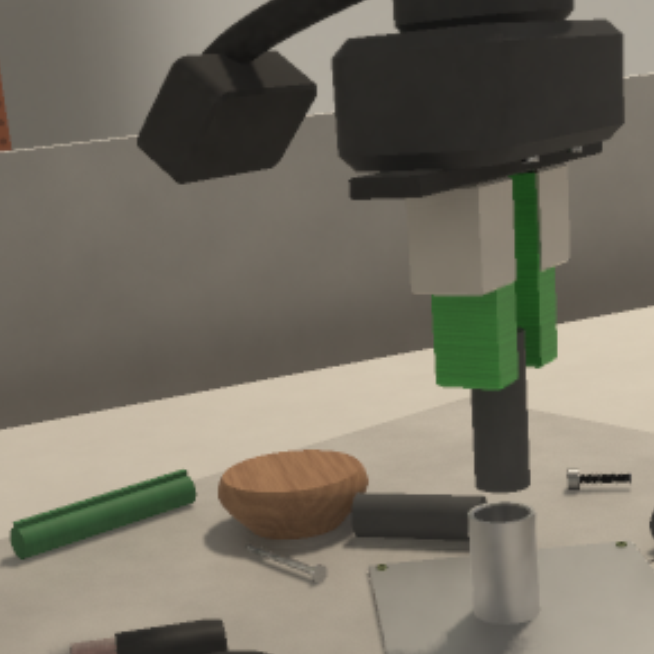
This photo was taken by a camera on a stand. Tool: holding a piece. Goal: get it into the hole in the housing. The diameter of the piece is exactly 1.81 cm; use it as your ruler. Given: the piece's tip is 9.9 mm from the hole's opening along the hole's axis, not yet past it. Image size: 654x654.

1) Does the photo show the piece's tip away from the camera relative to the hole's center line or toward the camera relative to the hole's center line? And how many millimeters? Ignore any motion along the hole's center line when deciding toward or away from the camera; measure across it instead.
Hard to tell from this view: probably between 9.0 mm toward and 1.0 mm away. I'd look again from closer, or from another side.

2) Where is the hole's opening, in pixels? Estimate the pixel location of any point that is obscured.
(501, 512)

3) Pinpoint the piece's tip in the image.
(502, 484)

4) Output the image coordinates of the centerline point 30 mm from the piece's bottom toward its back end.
(498, 397)

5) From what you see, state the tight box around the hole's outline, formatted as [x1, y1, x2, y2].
[473, 503, 529, 521]

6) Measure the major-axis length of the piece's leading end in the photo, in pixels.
55 px

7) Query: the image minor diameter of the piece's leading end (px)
16 px

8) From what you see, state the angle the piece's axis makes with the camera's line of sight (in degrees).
73°

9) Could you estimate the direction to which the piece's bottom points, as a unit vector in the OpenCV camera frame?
[0.09, 0.96, 0.26]

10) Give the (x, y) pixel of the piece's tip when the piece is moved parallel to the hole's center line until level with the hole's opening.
(504, 513)
